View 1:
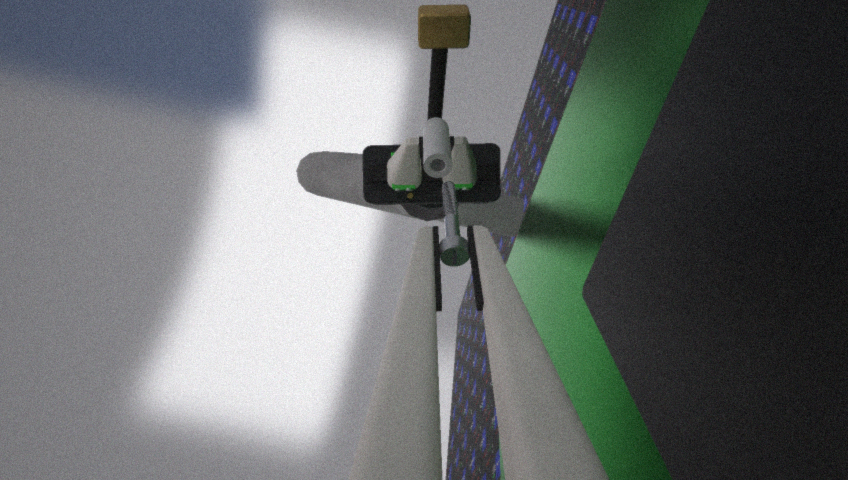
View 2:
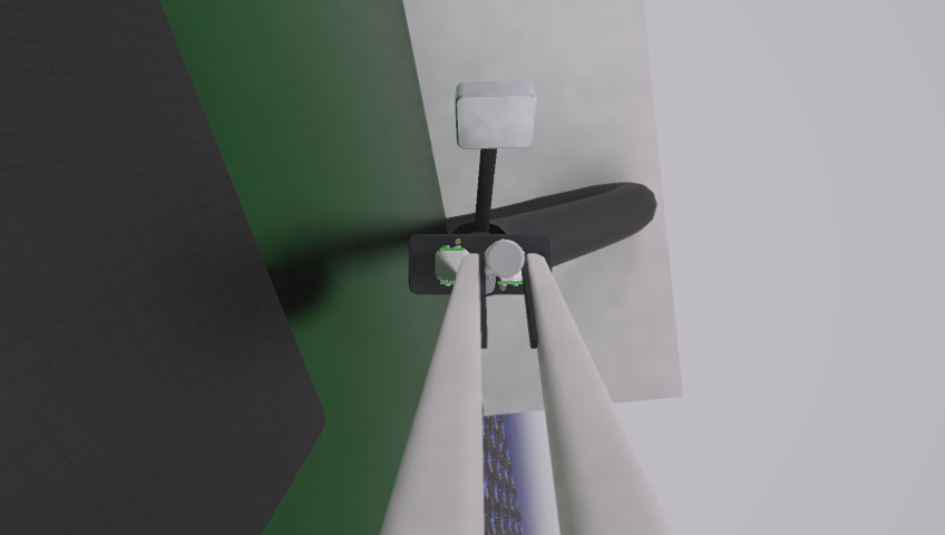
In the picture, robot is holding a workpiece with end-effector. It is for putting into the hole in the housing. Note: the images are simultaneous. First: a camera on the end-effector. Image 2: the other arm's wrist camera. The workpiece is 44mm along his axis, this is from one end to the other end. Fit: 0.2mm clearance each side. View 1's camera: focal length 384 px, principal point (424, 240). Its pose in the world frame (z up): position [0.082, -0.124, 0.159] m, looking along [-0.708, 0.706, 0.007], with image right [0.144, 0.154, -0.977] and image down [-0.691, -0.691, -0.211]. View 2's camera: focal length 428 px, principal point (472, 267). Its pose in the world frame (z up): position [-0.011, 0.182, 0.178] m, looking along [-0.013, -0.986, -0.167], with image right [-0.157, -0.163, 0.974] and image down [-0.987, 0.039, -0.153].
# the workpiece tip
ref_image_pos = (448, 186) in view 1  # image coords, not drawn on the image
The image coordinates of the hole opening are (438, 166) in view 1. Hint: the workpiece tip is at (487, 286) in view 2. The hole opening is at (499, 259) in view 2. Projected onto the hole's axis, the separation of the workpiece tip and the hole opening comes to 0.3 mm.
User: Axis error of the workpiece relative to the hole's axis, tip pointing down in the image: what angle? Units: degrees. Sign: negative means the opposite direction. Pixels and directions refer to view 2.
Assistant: 2.2

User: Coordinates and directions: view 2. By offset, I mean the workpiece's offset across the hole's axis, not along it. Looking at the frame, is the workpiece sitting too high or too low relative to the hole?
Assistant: Too low
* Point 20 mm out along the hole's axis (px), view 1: (439, 195)
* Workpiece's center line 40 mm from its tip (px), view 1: (454, 249)
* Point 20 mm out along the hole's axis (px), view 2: (496, 259)
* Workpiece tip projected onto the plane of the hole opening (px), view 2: (487, 286)
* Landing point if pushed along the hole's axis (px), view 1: (448, 185)

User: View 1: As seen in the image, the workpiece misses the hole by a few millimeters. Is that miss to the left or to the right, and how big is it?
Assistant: To the right, 3.9 mm

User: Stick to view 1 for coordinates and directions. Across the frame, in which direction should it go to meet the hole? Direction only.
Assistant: left
